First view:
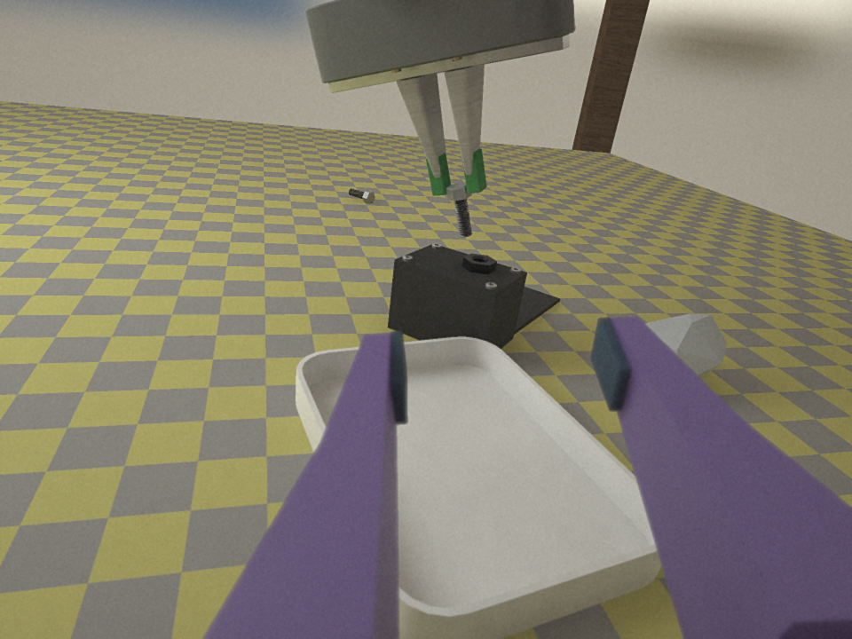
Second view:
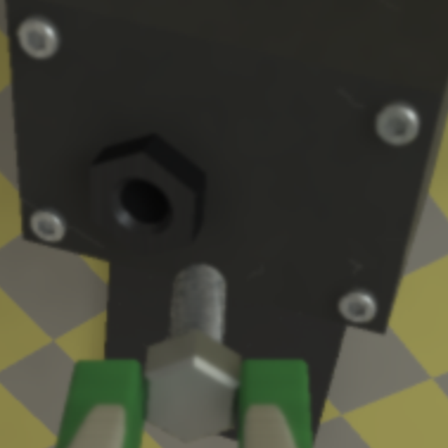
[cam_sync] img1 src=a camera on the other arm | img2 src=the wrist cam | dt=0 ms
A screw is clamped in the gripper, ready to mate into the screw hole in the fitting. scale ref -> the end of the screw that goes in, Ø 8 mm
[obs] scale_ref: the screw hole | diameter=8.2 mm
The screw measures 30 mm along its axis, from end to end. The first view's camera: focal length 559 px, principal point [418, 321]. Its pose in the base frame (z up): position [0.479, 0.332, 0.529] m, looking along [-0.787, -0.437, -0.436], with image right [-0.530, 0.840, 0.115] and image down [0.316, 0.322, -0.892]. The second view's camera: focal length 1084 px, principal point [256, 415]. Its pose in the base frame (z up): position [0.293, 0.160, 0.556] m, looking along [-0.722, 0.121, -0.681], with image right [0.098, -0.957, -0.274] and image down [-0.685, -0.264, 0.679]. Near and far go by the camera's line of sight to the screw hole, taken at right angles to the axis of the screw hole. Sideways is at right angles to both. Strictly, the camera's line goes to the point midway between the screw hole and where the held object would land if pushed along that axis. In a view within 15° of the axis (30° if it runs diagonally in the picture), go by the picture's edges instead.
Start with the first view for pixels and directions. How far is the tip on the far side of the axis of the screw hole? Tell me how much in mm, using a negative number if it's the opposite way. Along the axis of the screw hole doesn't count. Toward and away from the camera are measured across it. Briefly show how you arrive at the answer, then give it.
The first view: tip at [466, 235], screw hole at [480, 259]
The second view: tip at [199, 286], screw hole at [141, 206]
Let g be the gap along the axis, d the offset away from the first view's camera, and s the offset to the right in the first view
s ≈ -10.6 mm
In the first view it looks 12.6 mm out along the axis: 0.95 g + 0.32 d + 0.01 s = 12.6
In the second view it looks 13.8 mm across the axis (right is positive): 0.75 d - 0.66 s = 13.8
Solving: g = 10.3 mm, d = 9.1 mm
Final answer: 9.1
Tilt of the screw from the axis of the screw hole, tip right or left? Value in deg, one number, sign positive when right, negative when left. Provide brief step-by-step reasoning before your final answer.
Tip at [466, 235]
30 mm back along its center line: [458, 185]
If it were straight, that would be at [474, 185]
The difference has a component of 15.7 px left
At about 1.75 px/mm, that's 15.7 / 1.75 = 9.0 mm
Its back end leans asin(9.0 / 30) = 17° that way, so its tip points right
Final answer: 17
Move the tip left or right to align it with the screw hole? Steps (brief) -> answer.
Tip at [466, 235], screw hole at [480, 259]
Gap along the axis ≈ 10.3 mm
Pushed straight in, it lands at [463, 251]
Its miss has a component of 17.8 px left
Scale that way ≈ 1.68 px/mm
Offset = 17.8 / 1.68 = 10.6 mm
Final answer: Right
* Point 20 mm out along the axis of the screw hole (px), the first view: [486, 226]
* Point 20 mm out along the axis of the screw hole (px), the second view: [93, 282]
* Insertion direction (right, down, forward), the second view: [0.27, -0.68, 0.68]
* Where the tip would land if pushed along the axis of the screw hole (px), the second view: [219, 247]
